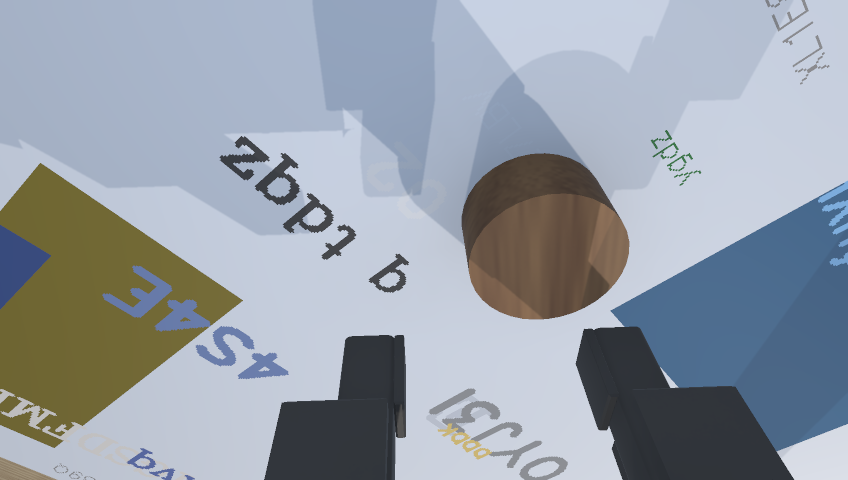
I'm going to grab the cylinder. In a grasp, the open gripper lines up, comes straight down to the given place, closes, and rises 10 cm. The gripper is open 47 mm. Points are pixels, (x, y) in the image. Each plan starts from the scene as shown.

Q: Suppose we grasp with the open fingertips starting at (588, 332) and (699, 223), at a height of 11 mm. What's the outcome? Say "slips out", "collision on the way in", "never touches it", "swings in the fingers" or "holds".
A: never touches it

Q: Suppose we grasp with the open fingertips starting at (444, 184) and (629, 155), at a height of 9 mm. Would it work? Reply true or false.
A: false

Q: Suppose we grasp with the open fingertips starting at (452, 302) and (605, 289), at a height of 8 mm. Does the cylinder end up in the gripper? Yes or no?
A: No

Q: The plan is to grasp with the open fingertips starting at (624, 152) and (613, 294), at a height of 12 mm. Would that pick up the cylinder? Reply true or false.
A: false

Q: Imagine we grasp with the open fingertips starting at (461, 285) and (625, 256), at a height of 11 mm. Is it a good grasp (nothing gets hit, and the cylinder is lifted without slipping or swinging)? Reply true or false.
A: true
